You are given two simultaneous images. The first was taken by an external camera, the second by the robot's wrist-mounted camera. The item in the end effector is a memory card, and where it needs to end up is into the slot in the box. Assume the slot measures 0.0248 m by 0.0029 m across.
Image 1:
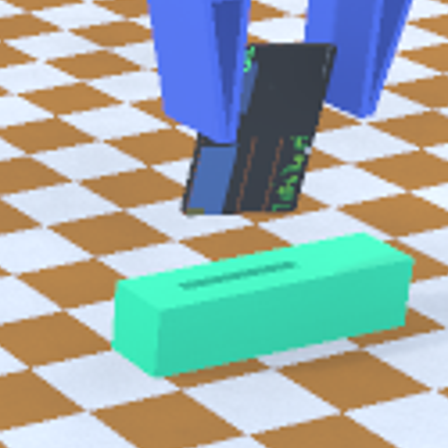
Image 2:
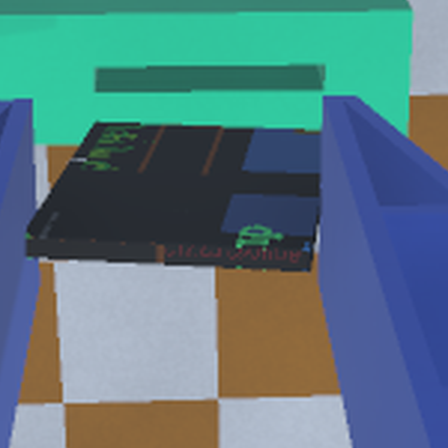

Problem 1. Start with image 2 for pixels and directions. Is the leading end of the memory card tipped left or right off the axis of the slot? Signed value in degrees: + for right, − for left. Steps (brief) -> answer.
Leading end at [212, 135]
30 mm back along its center line: [167, 245]
If it were straight, that would be at [220, 252]
The difference has a component of 52.3 px left
At about 12.03 px/mm, that's 52.3 / 12.03 = 4.3 mm
Its tail end leans asin(4.3 / 30) = 8° that way, so its leading end points right
=> 8

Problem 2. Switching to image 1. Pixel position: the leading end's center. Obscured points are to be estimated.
[237, 212]

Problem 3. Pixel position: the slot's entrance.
[239, 275]

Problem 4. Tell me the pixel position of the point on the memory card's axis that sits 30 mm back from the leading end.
[276, 55]

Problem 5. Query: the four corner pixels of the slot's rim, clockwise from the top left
[176, 284], [291, 260], [301, 266], [185, 289]

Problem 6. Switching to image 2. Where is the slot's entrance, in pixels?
[209, 78]

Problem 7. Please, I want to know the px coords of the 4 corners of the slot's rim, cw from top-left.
[93, 67], [325, 64], [324, 90], [94, 92]

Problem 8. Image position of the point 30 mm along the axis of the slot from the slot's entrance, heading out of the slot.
[216, 176]

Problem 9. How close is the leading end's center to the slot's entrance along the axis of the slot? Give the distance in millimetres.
11.8 mm

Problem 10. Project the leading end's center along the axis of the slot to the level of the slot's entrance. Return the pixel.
[209, 99]

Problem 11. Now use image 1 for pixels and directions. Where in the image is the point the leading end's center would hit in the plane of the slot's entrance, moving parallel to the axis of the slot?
[231, 270]

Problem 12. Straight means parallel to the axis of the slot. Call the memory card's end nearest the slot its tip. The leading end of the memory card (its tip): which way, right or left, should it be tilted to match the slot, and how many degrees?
Right, 7°
